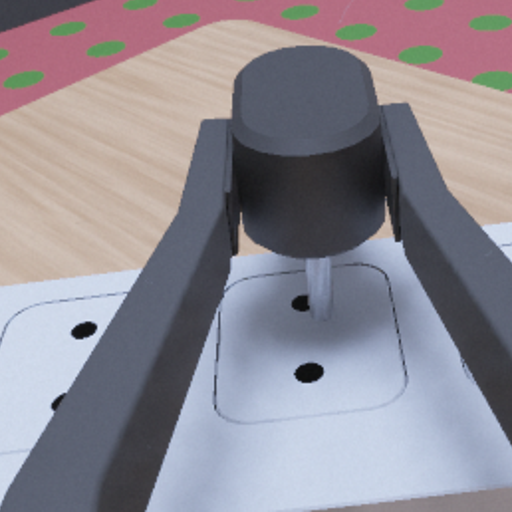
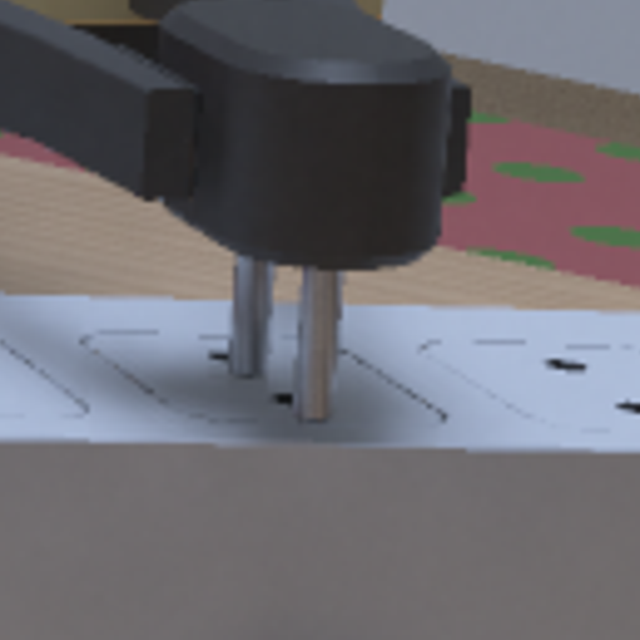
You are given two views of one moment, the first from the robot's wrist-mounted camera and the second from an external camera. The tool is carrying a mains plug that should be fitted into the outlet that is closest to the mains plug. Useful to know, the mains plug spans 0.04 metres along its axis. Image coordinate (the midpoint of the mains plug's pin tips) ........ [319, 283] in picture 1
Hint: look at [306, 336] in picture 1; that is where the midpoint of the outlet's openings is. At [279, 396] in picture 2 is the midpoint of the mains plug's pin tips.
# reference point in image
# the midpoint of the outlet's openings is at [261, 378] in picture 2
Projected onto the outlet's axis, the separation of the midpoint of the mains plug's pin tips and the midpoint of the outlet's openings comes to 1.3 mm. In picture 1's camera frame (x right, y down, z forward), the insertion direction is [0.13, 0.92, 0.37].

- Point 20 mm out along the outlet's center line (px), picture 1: [291, 239]
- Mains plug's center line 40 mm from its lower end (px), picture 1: [303, 89]
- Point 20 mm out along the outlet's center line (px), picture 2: [281, 201]
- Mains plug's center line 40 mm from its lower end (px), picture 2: [305, 31]
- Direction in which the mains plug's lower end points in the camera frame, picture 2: [-0.06, 0.98, 0.18]
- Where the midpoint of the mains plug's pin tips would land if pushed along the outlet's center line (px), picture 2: [278, 407]
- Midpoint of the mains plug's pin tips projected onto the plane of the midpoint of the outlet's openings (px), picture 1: [320, 289]

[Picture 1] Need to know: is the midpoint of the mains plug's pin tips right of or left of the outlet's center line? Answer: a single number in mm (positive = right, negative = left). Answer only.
3.7

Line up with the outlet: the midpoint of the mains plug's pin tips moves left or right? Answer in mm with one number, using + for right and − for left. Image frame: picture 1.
-3.7

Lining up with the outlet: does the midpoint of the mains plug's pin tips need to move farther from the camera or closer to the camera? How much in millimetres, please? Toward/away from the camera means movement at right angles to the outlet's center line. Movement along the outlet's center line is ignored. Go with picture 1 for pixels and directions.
Closer, 12.7 mm

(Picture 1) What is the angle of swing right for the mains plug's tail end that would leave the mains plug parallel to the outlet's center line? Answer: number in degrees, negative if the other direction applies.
-3

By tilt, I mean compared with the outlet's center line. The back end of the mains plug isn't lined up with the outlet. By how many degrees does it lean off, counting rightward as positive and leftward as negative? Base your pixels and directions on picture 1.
+3°

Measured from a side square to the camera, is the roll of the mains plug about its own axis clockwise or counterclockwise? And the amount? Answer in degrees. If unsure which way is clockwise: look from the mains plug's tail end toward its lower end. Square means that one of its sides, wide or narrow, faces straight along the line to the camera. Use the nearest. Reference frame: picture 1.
0 deg

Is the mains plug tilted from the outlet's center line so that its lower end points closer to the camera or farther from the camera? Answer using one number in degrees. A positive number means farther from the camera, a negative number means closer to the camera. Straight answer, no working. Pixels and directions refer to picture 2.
1

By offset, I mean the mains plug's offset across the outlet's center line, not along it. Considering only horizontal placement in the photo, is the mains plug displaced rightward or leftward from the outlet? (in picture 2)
It's displaced rightward.

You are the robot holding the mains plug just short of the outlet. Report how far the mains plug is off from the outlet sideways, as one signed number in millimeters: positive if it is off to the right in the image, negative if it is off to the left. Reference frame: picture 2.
+2.2 mm
